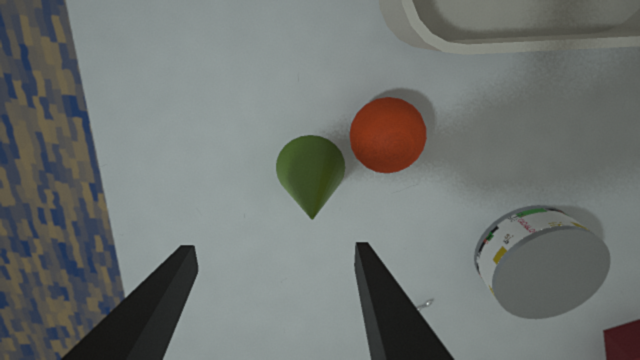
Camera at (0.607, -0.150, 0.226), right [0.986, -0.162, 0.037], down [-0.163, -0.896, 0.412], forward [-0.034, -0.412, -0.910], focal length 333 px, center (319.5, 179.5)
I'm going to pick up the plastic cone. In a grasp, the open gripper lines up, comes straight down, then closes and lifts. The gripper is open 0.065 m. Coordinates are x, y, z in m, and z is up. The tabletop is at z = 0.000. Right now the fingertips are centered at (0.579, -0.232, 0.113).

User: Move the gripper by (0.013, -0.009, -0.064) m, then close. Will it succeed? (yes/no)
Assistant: yes

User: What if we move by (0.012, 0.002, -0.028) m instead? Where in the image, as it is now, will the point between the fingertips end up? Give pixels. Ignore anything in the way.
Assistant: (304, 213)

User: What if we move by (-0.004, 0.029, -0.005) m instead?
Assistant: (252, 190)

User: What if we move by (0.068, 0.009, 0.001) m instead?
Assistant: (440, 212)

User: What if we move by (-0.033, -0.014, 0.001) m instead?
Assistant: (209, 294)
